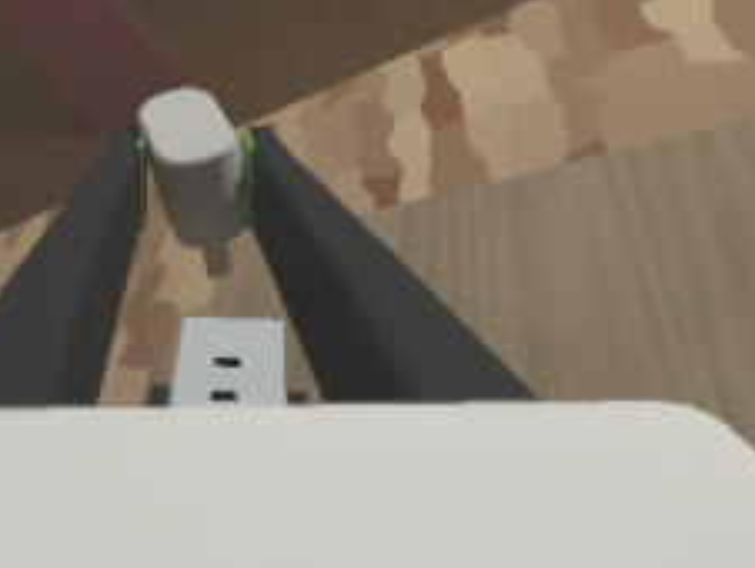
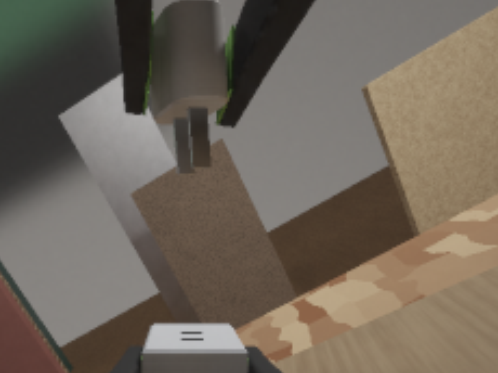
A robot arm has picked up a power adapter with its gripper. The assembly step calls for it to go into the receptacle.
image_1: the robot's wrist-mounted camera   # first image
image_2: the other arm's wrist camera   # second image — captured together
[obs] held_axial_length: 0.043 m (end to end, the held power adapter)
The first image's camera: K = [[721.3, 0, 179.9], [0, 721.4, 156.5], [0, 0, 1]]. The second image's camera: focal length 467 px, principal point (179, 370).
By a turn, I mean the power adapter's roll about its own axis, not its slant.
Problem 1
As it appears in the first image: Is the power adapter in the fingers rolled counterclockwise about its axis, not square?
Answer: yes

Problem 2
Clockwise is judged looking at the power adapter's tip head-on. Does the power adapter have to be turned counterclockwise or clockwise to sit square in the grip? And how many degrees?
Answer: 14° counterclockwise

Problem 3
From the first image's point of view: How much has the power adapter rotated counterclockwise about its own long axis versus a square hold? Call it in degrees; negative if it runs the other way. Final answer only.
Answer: 14

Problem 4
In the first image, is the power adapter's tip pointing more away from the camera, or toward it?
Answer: away
